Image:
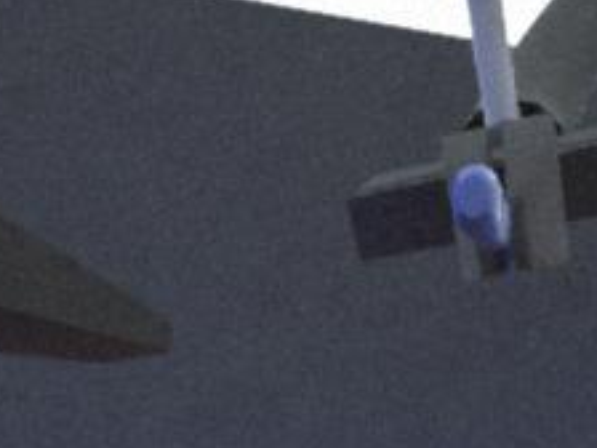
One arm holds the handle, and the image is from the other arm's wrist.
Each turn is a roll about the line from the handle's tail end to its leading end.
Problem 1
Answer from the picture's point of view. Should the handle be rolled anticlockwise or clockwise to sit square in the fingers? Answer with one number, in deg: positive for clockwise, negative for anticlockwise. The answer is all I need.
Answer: -11.8
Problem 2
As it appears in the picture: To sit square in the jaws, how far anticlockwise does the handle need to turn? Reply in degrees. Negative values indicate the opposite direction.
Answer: 11.8
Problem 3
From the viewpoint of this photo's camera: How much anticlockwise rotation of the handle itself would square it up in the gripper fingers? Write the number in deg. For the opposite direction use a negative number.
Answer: 11.8
